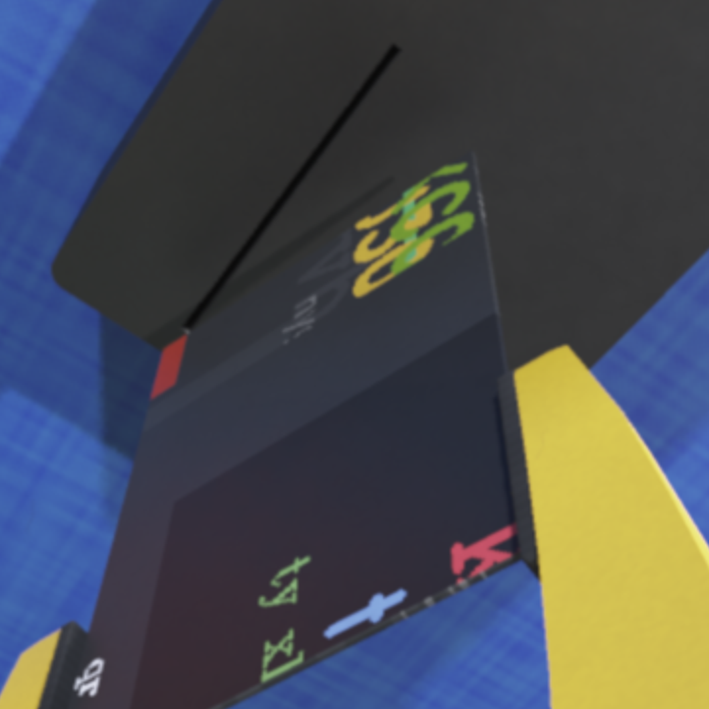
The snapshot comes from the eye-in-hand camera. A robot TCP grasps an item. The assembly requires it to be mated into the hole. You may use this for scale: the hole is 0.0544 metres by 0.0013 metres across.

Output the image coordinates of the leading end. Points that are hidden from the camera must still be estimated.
[311, 256]
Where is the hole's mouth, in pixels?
[283, 199]
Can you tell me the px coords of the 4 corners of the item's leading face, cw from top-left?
[171, 343], [463, 154], [466, 159], [175, 348]
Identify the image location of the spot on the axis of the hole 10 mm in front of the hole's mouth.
[277, 226]
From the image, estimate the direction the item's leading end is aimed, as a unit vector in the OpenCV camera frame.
[0.02, -0.61, 0.79]
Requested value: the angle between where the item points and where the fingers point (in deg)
0
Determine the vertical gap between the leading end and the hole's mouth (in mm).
11
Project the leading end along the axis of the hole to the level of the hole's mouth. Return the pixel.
[316, 225]
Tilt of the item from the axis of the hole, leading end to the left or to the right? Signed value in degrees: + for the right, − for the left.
-1
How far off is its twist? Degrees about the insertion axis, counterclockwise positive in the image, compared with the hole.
-18
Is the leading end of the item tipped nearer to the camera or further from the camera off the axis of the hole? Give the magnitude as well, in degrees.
1 degree nearer
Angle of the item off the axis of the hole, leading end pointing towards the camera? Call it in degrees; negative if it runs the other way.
1
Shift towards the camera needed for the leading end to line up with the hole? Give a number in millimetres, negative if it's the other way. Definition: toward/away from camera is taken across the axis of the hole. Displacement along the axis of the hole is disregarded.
3
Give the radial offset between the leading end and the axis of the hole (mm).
6
